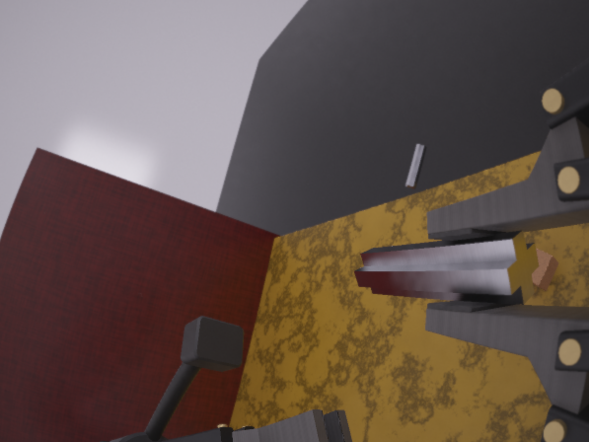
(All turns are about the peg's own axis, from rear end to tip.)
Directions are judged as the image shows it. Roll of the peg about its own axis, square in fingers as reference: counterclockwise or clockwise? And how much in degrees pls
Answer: Counterclockwise, 22°
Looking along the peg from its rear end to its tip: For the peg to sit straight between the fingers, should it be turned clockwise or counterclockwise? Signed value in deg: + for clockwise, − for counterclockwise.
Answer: 22
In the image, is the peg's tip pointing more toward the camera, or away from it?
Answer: Away
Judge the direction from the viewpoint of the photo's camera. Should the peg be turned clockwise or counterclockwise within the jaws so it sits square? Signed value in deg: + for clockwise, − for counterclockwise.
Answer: 22
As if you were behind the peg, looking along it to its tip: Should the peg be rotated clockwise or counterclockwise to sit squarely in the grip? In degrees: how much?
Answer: Clockwise, 22°
